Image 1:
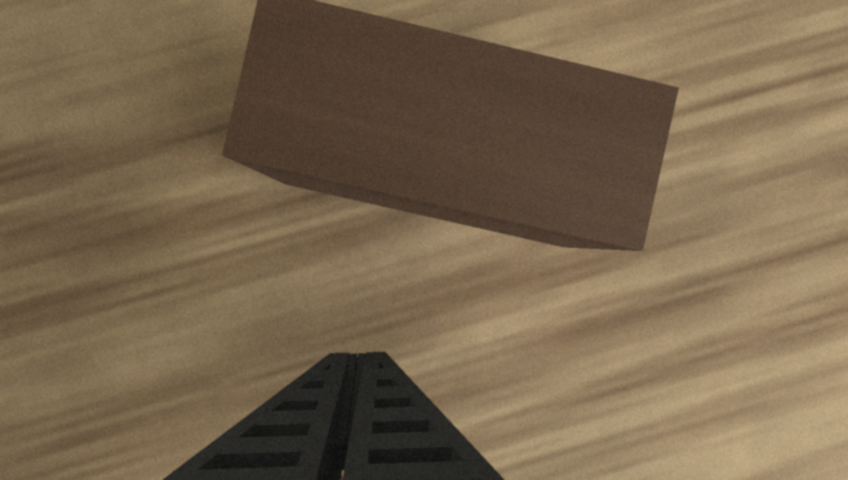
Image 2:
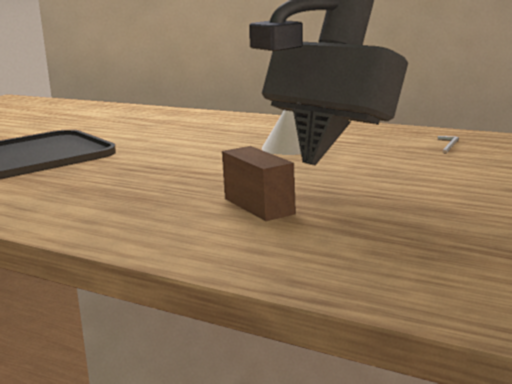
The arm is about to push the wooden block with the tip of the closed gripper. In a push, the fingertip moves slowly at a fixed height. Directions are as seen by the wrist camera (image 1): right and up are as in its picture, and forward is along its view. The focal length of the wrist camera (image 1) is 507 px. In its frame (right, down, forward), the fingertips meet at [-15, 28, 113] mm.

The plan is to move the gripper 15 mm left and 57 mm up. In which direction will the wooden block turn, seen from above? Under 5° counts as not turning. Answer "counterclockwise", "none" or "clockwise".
clockwise

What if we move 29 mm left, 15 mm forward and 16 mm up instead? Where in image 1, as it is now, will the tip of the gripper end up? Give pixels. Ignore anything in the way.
[249, 286]
